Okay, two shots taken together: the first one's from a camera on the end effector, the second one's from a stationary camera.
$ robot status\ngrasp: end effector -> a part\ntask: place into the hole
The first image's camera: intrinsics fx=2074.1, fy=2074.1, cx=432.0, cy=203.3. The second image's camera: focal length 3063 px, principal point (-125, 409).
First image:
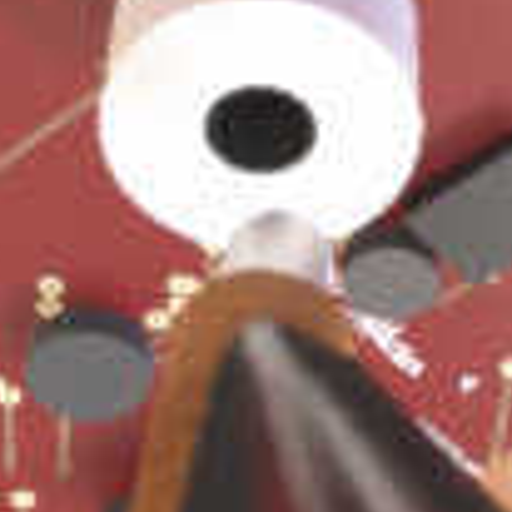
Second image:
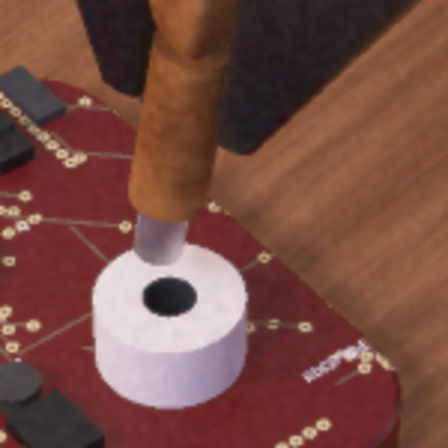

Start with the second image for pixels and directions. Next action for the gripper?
Tilt the part's back end 9° to the left and 3° nearer to the camera, pivoting on its tip. Move the part 1.1 mm to the right and 1.0 mm further from the camera. Then slide it straight in.
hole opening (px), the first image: (260, 130)
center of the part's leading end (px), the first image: (279, 252)
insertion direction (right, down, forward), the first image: [-0.03, -0.64, 0.77]
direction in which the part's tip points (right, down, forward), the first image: [0.03, -0.52, 0.85]
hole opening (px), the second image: (169, 296)
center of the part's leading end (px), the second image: (157, 250)
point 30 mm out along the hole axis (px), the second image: (165, 80)
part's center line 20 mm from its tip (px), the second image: (185, 97)
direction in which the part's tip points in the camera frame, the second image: [-0.07, 0.70, 0.71]
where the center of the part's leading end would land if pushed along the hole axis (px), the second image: (158, 304)
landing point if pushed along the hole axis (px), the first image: (283, 146)
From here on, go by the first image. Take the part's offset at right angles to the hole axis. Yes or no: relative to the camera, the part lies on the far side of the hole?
Yes
